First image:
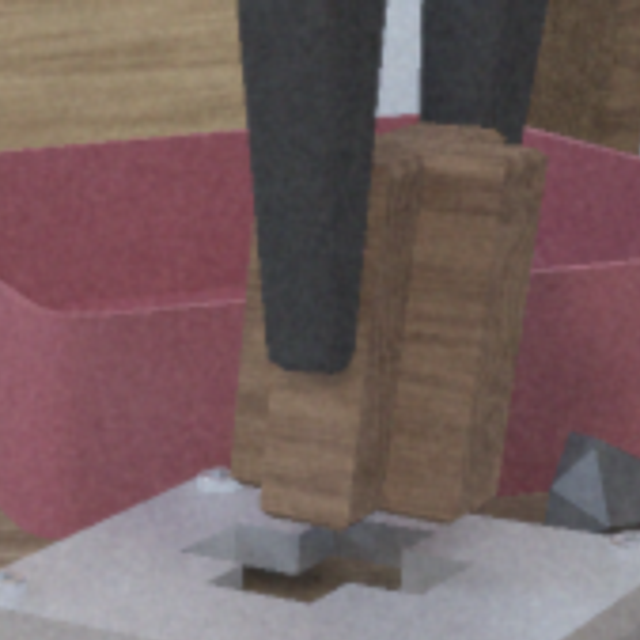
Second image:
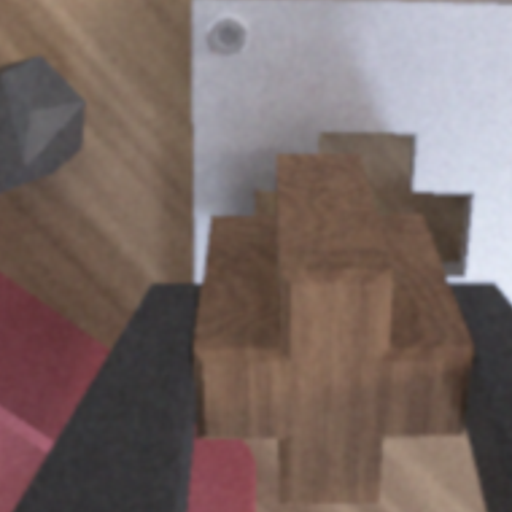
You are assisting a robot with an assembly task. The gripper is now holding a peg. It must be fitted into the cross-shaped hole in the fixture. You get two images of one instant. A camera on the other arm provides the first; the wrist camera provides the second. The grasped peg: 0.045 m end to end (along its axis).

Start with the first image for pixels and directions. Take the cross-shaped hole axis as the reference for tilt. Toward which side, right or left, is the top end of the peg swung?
right
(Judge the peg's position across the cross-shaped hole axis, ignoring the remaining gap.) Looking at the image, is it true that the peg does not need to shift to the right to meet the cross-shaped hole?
Yes
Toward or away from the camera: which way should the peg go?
Toward the camera
